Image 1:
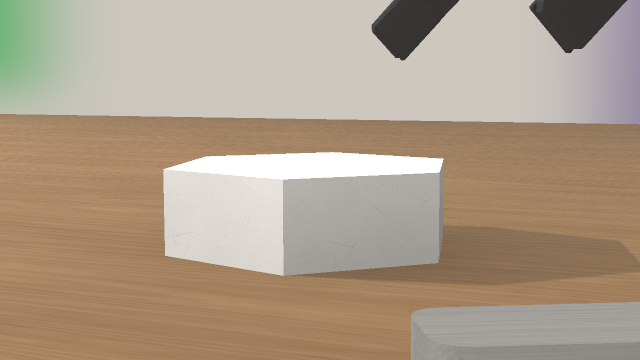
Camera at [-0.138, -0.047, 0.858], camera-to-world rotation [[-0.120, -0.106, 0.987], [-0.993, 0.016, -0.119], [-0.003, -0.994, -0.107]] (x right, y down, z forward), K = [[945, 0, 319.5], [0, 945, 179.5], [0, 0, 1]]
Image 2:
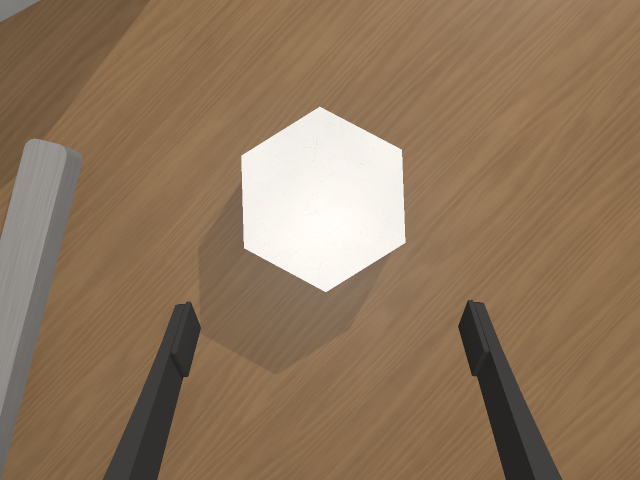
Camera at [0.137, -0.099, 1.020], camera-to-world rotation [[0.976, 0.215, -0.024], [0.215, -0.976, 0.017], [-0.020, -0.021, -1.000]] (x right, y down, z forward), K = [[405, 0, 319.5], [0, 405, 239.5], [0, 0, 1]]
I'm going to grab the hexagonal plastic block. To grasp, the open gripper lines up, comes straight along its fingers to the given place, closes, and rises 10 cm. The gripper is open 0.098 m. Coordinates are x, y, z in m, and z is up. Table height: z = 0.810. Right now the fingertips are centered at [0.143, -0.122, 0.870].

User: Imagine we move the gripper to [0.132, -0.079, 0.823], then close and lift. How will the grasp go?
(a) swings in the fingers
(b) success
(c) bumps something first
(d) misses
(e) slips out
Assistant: b

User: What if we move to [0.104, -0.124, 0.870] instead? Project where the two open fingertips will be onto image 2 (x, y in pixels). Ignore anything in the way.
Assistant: [96, 295] and [359, 294]

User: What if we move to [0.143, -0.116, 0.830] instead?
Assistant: [226, 287] and [437, 286]

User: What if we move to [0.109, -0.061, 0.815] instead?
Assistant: [195, 165] and [387, 162]

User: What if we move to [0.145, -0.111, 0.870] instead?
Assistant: [208, 286] and [474, 285]
